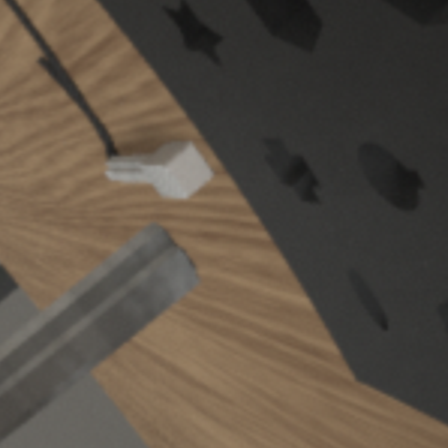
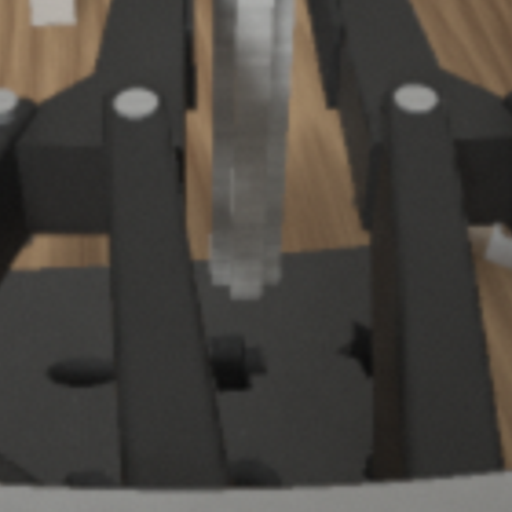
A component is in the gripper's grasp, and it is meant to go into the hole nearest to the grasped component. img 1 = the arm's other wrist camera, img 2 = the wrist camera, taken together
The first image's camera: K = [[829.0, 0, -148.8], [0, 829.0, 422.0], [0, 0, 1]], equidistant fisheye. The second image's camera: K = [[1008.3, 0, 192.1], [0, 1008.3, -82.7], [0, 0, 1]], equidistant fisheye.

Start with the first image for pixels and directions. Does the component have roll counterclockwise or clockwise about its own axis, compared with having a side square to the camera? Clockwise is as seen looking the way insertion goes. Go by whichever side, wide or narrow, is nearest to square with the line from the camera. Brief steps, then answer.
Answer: Across its tip, its midline runs from (161, 225) to (195, 273)
Square to the camera, that would run from (158, 225) to (198, 275)
So it's rolled about 25° clockwise
=> Clockwise
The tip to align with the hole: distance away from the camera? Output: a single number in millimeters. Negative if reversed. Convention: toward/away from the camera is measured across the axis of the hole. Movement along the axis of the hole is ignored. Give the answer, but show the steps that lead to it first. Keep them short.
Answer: The first image: tip at (178, 250), hole at (291, 170)
The second image: tip at (244, 276), hole at (230, 362)
Let g be the gap along the axis, d the offset away from the first image's camera, and s the offset downward in the first image
s ≈ -2.7 mm
In the first image it looks 23.9 mm out along the axis: 0.92 g + 0.4 d = 23.9
In the second image it looks 1.4 mm across the axis (right is positive): -0.5 d - 0.86 s = 1.4
Solving: g = 25.2 mm, d = 1.8 mm
=> -1.8
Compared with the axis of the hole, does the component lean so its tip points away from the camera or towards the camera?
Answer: Towards
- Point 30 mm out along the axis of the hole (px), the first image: (171, 278)
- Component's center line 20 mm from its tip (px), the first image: (89, 322)
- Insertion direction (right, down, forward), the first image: [0.75, -0.64, -0.18]
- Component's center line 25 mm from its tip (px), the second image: (247, 173)
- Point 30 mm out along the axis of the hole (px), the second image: (236, 273)
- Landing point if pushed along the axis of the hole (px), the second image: (238, 351)
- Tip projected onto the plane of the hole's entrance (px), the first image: (278, 161)
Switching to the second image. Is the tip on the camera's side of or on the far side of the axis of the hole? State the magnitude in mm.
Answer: 3.0 mm to the far side
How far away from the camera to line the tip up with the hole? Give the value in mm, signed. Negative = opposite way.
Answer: -3.0
